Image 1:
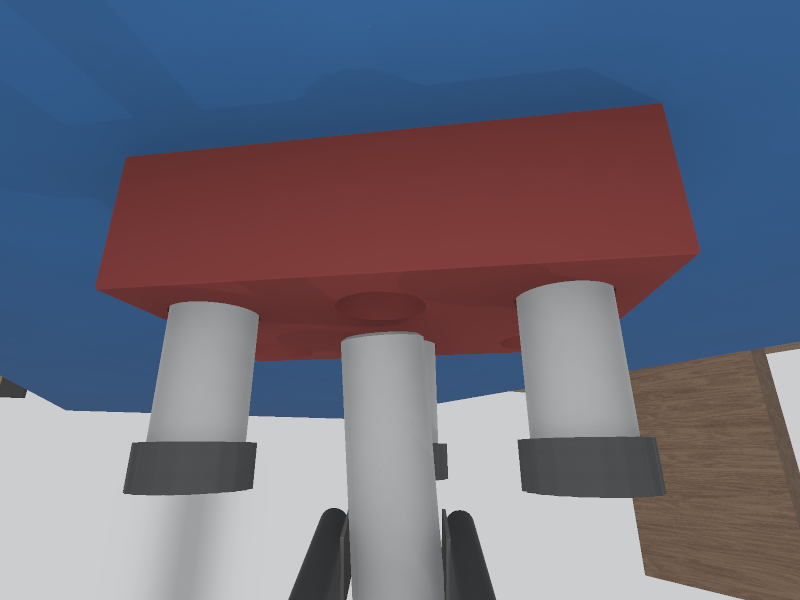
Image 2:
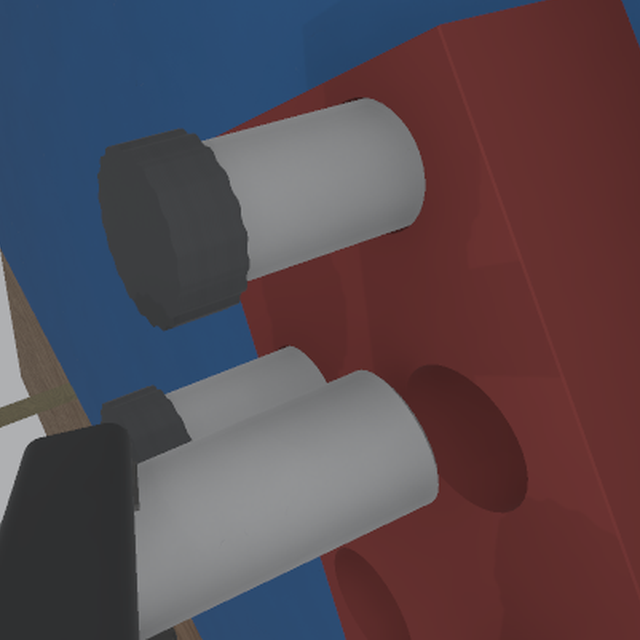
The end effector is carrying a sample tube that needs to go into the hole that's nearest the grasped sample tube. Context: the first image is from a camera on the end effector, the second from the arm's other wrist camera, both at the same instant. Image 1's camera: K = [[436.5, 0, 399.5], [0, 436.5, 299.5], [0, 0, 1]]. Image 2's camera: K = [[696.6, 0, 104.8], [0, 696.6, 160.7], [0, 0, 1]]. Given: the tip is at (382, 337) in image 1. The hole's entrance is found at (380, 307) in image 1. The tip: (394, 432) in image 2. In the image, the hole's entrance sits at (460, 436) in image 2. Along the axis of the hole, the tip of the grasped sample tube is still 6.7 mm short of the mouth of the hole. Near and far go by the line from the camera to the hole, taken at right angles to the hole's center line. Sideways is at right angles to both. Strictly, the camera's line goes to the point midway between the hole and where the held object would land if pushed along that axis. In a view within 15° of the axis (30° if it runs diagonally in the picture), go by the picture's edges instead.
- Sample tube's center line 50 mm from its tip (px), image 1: (393, 505)
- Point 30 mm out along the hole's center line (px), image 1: (380, 409)
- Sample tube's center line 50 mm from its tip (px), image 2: (164, 536)
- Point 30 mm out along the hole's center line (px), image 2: (330, 499)
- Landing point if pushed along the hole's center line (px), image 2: (420, 420)
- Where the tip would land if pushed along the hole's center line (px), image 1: (382, 317)
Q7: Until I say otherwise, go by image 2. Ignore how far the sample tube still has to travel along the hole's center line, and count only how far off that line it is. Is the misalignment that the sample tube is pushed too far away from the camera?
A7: Yes
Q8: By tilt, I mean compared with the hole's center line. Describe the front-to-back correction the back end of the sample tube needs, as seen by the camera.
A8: Leaning toward the camera
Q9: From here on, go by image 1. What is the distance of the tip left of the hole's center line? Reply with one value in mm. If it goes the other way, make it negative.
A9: -0.5
